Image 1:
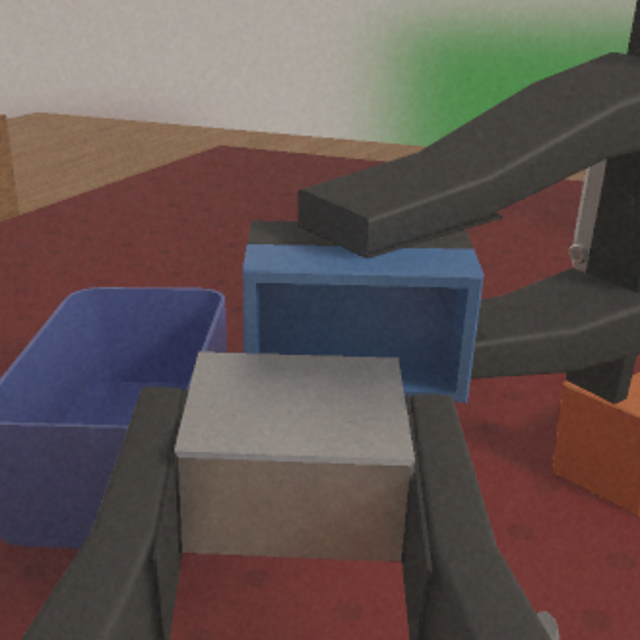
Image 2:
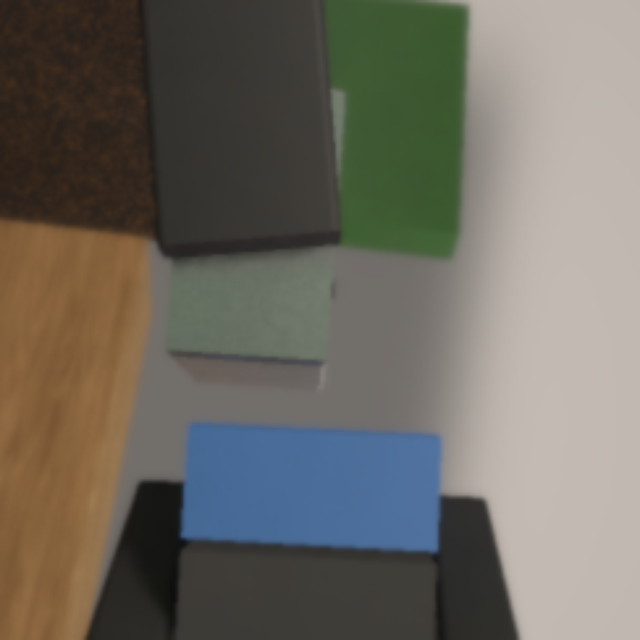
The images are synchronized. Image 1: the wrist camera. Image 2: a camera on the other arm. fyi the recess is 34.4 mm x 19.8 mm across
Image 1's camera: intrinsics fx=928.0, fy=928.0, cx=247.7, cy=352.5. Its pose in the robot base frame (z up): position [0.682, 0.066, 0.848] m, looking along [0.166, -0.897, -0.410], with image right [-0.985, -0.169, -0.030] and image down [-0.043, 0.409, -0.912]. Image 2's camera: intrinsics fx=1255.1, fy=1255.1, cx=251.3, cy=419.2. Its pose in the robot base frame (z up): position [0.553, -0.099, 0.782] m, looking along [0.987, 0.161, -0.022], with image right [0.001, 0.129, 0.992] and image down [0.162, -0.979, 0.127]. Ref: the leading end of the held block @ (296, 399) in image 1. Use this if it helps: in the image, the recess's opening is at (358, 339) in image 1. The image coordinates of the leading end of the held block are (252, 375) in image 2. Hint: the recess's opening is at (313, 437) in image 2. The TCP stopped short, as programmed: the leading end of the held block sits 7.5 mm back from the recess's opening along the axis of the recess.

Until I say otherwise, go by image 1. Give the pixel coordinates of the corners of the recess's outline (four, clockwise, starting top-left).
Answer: (256, 282), (468, 288), (455, 392), (255, 386)
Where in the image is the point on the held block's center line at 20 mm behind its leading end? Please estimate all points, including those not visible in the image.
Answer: (293, 468)
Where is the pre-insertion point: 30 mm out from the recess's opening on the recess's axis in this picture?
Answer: (366, 439)
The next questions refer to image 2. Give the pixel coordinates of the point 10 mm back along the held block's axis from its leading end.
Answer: (258, 292)
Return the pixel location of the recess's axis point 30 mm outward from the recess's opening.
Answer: (327, 170)
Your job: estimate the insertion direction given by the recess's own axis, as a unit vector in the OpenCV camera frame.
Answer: [-0.05, 1.00, -0.06]
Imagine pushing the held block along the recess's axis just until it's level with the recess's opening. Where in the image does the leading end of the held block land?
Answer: (248, 438)
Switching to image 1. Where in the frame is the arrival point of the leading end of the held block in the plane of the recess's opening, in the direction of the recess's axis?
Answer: (297, 376)
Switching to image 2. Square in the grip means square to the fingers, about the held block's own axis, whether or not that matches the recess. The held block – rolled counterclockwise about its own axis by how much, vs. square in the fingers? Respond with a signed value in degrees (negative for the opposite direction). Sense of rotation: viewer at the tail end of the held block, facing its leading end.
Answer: 0
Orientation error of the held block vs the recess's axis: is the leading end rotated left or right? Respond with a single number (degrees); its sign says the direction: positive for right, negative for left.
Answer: -1
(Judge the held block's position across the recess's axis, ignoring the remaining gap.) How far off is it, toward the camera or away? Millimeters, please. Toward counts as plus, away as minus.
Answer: -10.3 mm
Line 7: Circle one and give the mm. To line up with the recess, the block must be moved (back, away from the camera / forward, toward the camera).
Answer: Forward, toward the camera, 10.3 mm
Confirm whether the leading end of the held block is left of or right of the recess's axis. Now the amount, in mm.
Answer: 7.4 mm left
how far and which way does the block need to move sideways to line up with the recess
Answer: 7.4 mm right
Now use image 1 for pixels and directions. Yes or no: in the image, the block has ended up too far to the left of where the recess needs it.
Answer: Yes
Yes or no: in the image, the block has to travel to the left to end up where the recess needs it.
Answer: No
